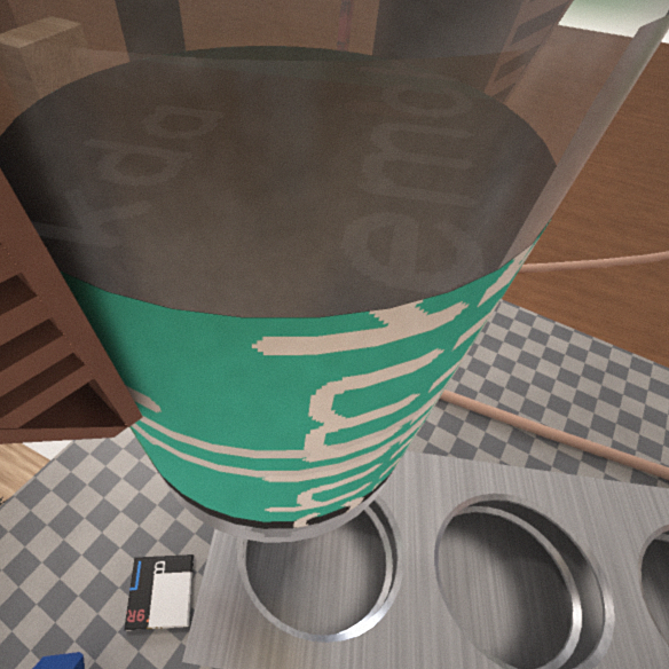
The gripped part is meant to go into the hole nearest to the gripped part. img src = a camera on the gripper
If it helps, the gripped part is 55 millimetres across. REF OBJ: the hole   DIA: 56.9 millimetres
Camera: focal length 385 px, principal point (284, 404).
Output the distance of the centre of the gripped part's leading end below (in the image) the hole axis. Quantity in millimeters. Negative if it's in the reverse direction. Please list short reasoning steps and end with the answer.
Leading end at (276, 422), hole at (320, 544)
Gap along the axis ≈ 68.0 mm
Pushed straight in, it lands at (275, 510)
Its miss has a component of 34.1 px up in the image
Scale that way ≈ 2.72 px/mm
Offset = 34.1 / 2.72 = 12.5 mm
Answer: -12.5
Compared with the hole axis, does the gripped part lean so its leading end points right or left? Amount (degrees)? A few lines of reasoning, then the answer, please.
Leading end at (276, 422)
50 mm back along its center line: (276, 214)
If it were straight, that would be at (278, 220)
The difference has a component of 1.7 px left
At about 8.16 px/mm, that's 1.7 / 8.16 = 0.2 mm
Its top leans asin(0.2 / 50) = 0° that way
Answer: 0°
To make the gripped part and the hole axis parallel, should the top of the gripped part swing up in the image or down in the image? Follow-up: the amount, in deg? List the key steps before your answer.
Leading end at (276, 422)
50 mm back along its center line: (276, 214)
If it were straight, that would be at (278, 220)
The difference has a component of 6.0 px up in the image
At about 4.8 px/mm, that's 6.0 / 4.8 = 1.2 mm
Its top leans asin(1.2 / 50) = 1° that way, so its leading end points down in the image
Answer: 1° down
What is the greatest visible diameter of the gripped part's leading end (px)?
222
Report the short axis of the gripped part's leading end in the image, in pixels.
192
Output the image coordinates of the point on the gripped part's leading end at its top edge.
(277, 340)
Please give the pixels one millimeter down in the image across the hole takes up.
2.9
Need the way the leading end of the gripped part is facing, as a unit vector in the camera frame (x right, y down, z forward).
[-0.02, 0.55, 0.83]
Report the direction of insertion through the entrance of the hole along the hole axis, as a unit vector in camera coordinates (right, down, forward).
[-0.02, 0.53, 0.85]
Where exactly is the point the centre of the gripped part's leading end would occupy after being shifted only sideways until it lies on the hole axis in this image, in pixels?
(352, 473)
